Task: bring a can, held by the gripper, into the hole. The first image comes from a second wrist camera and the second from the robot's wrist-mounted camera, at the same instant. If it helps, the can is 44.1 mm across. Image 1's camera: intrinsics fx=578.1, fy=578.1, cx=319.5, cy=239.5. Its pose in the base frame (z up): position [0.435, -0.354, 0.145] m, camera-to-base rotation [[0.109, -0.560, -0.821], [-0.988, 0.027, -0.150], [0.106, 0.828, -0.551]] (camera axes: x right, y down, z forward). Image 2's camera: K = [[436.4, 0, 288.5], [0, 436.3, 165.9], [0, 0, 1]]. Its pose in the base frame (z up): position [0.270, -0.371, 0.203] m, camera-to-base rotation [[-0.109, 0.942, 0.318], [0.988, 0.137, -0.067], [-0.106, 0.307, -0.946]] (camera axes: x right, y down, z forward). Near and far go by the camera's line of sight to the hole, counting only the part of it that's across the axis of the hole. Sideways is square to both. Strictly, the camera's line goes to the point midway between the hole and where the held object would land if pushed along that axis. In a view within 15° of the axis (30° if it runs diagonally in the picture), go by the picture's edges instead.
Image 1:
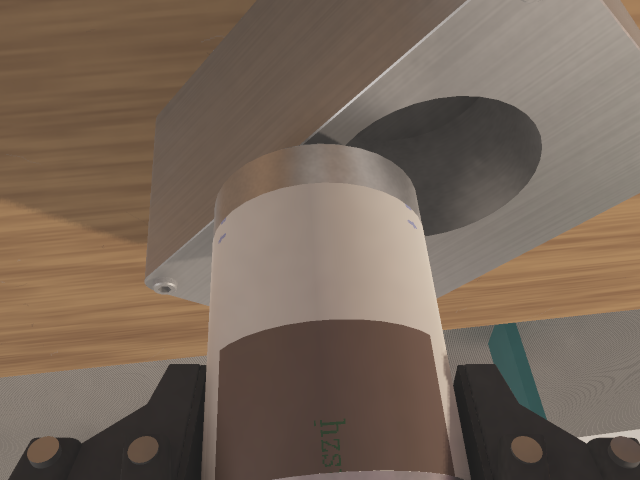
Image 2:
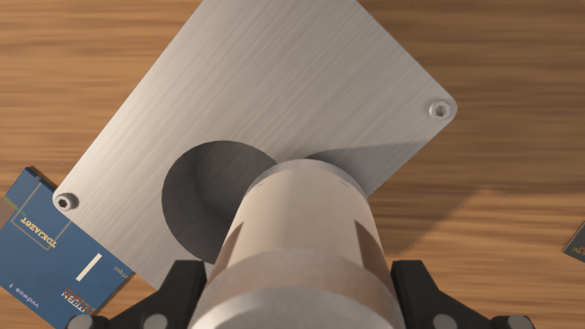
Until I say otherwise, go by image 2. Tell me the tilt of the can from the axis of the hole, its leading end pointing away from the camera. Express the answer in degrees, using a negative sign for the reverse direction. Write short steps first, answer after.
Leading end at [304, 219]
50 mm back along its center line: [299, 311]
If it were straight, that would be at [289, 311]
The difference has a component of 3.6 px nearer to the camera
At about 3.69 px/mm, that's 3.6 / 3.69 = 1.0 mm
Its tail end leans asin(1.0 / 50) = 1° that way, so its leading end points further from the camera
=> +1
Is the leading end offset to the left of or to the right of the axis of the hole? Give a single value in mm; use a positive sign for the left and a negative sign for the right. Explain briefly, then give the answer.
Leading end at [304, 219], hole at [228, 207]
Gap along the axis ≈ 5.8 mm
Pushed straight in, it lands at [306, 212]
Its miss has a component of 74.4 px to the right
Scale that way ≈ 2.83 px/mm
Offset = 74.4 / 2.83 = 26.3 mm
=> -26.3
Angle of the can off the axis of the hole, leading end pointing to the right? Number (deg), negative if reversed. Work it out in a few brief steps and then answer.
Leading end at [304, 219]
50 mm back along its center line: [299, 311]
If it were straight, that would be at [289, 311]
The difference has a component of 9.2 px to the right
At about 4.35 px/mm, that's 9.2 / 4.35 = 2.1 mm
Its tail end leans asin(2.1 / 50) = 2° that way, so its leading end points to the left
=> -2
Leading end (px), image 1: [315, 205]
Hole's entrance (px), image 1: [432, 177]
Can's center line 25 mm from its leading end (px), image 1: [322, 306]
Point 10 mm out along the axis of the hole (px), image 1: [442, 212]
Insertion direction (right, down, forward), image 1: [-0.11, -0.83, 0.55]
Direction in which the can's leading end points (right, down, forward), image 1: [-0.06, -0.83, 0.55]
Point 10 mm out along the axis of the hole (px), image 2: [221, 219]
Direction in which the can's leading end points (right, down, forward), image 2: [0.06, -0.30, 0.95]
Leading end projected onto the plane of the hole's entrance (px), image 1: [313, 185]
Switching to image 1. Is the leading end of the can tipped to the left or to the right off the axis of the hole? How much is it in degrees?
3° right
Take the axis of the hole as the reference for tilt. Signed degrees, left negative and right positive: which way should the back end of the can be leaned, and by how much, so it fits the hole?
+3°
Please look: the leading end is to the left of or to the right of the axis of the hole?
Left
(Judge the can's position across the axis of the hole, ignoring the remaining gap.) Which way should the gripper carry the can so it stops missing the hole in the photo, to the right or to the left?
It should carry it to the right.
